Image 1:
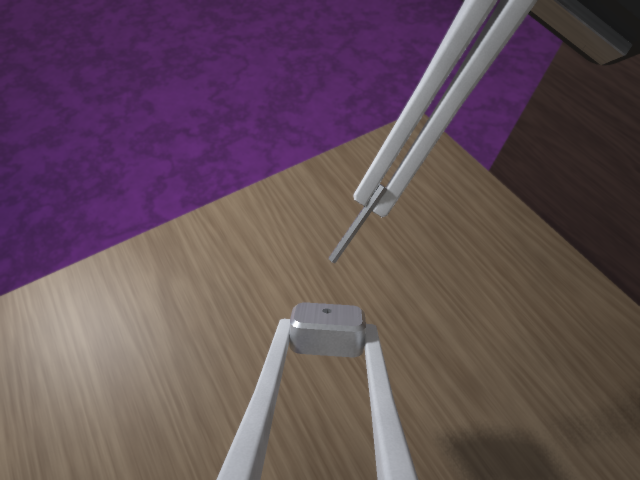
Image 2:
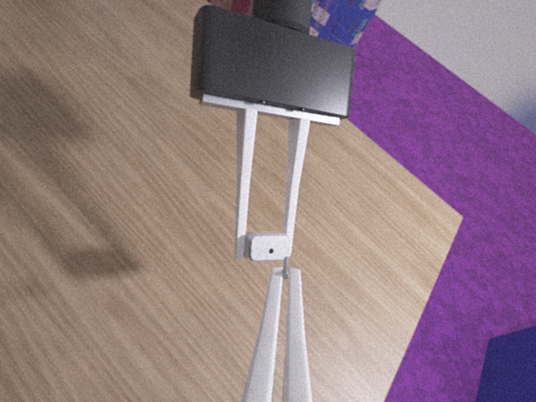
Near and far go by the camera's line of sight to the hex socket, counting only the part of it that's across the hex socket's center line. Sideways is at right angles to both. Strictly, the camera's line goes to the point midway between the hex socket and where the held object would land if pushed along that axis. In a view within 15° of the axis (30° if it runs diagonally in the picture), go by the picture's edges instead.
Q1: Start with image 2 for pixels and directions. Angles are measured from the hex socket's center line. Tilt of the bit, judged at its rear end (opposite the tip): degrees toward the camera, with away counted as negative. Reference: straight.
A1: 27.5°

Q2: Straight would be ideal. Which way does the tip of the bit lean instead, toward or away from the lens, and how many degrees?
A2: Away from the lens, 27.5°

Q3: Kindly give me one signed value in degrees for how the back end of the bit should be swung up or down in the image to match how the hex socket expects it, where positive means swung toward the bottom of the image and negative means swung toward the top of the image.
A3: -13.0°

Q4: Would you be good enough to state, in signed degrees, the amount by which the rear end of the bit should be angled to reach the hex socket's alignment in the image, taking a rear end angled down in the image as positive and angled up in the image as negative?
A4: -13.0°

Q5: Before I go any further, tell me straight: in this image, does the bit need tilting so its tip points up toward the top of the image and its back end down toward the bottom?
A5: No
